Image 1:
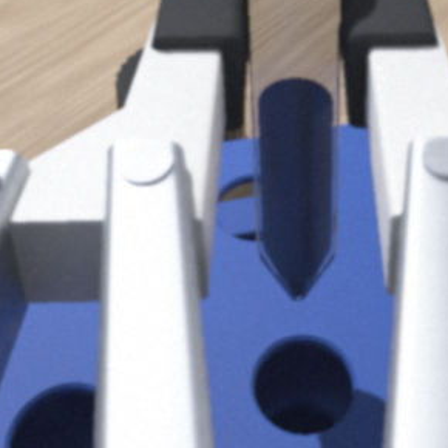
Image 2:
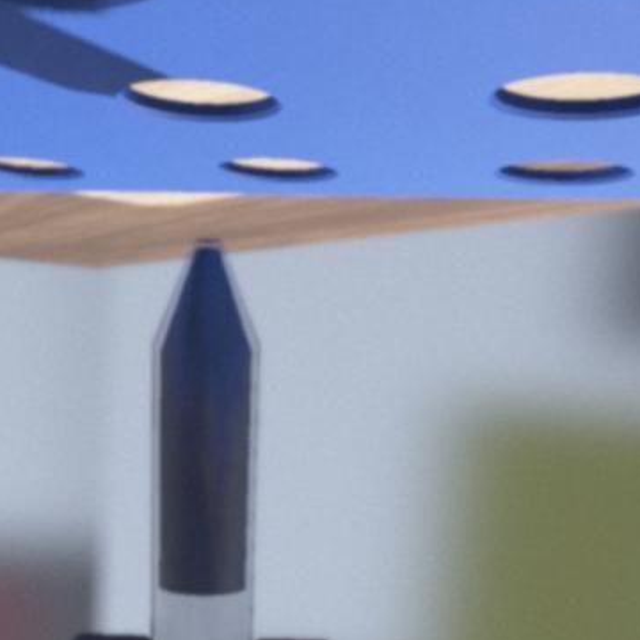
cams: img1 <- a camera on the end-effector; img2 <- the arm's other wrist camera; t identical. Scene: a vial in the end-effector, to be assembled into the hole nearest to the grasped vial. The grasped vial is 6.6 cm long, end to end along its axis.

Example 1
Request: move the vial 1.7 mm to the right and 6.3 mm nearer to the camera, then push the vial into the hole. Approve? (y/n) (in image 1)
No. Tilt the vial's tail end 2° to the right, pivoting on its leading end. Then make that move, and push it straight in.
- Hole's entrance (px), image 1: (304, 382)
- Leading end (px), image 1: (297, 293)
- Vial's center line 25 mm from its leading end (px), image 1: (296, 169)
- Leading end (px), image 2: (207, 240)
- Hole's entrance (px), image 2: (198, 103)
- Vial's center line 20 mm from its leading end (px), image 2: (204, 435)
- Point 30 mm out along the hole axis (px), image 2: (182, 422)
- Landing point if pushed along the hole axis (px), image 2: (214, 119)
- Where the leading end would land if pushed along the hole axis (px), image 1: (295, 343)

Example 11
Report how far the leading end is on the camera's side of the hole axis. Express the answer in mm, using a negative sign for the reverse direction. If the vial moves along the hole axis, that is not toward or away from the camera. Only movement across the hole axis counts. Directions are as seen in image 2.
-6.3

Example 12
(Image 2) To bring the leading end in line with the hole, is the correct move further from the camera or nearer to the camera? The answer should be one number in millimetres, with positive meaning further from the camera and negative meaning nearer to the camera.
-6.3
